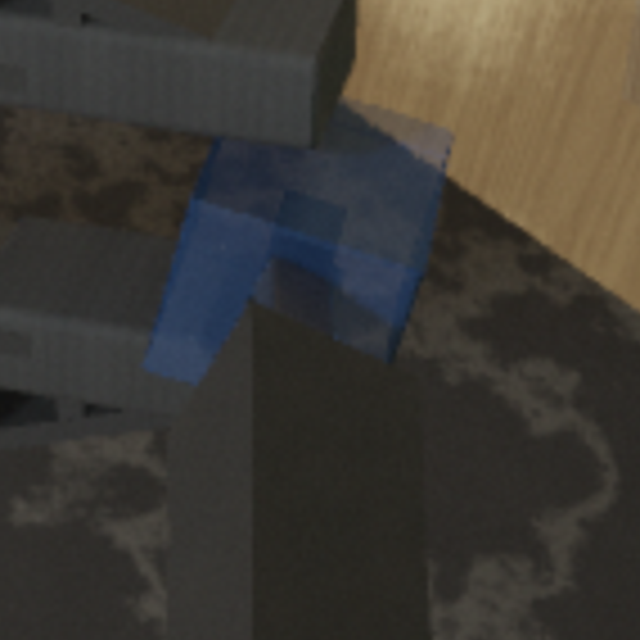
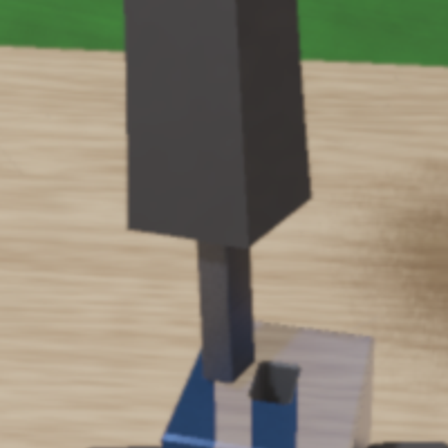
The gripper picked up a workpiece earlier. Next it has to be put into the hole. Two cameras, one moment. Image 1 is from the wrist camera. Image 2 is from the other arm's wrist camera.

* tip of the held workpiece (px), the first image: (292, 283)
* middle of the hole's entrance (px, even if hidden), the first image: (279, 324)
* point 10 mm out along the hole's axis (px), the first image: (257, 399)
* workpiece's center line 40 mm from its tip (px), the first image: (296, 623)
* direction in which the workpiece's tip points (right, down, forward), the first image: [-0.02, -0.41, 0.91]
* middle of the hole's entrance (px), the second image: (274, 381)
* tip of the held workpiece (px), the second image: (229, 370)
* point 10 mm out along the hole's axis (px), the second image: (275, 296)
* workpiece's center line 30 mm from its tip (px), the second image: (216, 81)
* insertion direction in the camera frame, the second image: [0.00, 0.94, 0.33]
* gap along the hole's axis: 1 mm
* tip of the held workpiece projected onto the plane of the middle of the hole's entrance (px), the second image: (229, 375)
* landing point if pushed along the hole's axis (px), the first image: (293, 279)

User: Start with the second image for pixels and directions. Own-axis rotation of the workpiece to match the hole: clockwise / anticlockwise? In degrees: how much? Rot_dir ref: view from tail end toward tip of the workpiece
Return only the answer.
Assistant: anticlockwise, 13.8°

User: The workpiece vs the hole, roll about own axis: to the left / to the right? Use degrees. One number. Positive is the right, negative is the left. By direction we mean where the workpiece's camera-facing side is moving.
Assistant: -13.8

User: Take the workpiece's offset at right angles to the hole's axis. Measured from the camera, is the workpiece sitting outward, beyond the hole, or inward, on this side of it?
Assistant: Outward

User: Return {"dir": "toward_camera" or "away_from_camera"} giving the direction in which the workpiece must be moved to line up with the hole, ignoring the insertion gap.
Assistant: {"dir": "toward_camera"}

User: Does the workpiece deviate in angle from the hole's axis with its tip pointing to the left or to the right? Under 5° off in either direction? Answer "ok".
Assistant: ok

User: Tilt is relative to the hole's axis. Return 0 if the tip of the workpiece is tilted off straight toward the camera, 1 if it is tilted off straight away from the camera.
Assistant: 0

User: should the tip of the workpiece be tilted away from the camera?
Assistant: yes

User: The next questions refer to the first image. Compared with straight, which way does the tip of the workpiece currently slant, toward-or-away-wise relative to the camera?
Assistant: Away from the camera

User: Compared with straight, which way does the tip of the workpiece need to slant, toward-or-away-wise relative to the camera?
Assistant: Toward the camera
